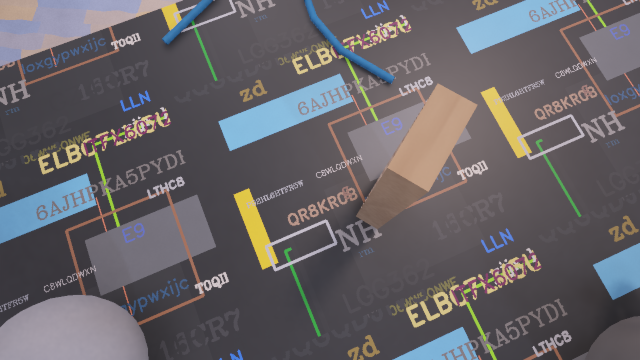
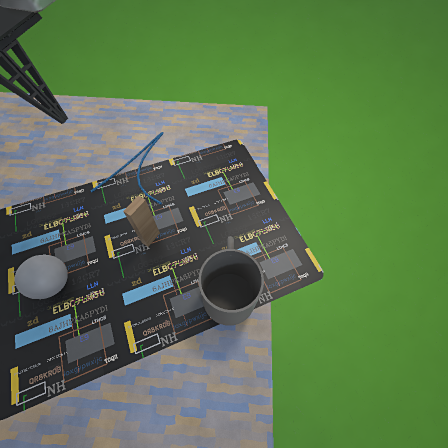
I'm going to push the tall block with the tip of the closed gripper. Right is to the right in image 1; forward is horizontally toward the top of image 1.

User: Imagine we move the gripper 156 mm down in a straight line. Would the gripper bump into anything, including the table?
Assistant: No
